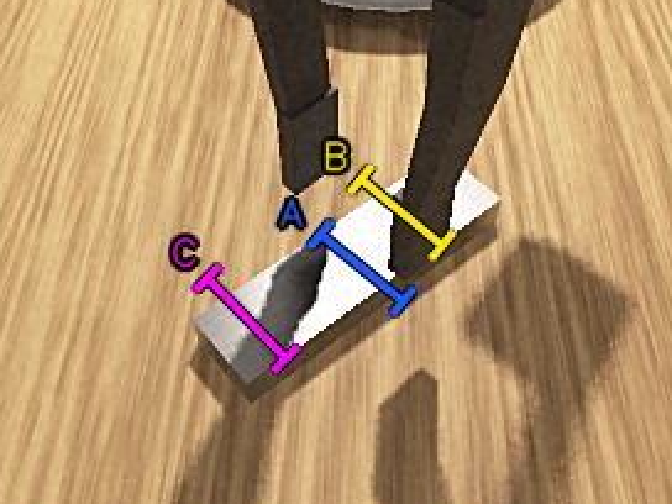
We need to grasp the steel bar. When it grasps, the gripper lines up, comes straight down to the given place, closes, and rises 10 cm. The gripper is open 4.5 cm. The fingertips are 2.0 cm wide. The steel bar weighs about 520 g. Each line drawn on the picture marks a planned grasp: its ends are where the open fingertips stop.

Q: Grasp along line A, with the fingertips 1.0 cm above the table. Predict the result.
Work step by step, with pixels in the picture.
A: Open fingertips: [320, 234] and [403, 301]
Way in: clear.
The fingers overlap it by 0.5 cm from their tips.
Width at the pads: 3.5 cm
Once gripped, the pads press on it head-on.
Weight: about 520 g
Center of mass: [355, 266], 0.0 cm horizontally from the middle of where it's gripped
The pads can hold that.
Answer: It's held firmly, and lifts cleanly.
